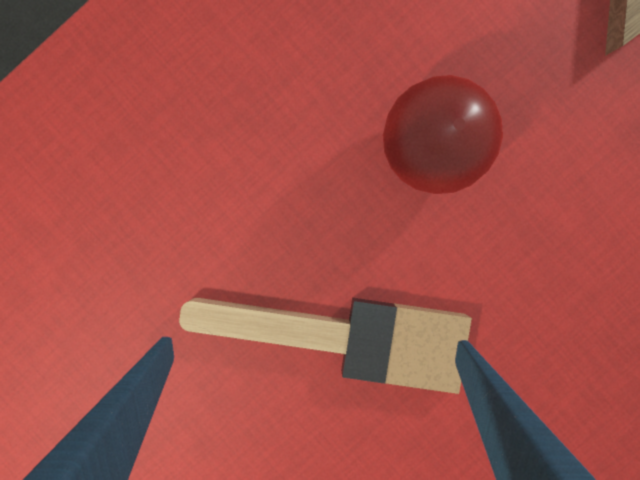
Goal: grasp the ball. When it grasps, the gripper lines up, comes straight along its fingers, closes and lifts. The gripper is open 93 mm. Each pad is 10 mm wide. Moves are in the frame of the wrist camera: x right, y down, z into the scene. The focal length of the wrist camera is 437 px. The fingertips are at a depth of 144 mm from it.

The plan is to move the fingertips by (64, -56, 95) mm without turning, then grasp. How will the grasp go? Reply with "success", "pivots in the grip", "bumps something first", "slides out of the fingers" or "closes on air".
closes on air
